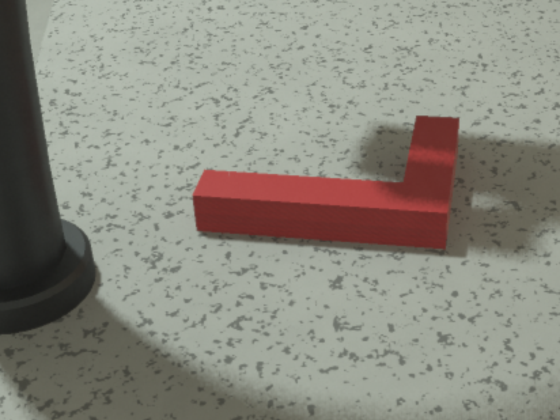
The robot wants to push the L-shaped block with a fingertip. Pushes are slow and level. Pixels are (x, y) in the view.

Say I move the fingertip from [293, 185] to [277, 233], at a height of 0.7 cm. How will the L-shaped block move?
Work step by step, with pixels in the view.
In the view, it goes mostly down.
The center of mass is at [361, 193]. Projected to the push's height, it's at [361, 201].
The push's line passes left of the center of mass.
Pushing down, left of the center of mass, turns it counterclockwise.
Answer: It slides, and turns counterclockwise by about 30° (seen from above).
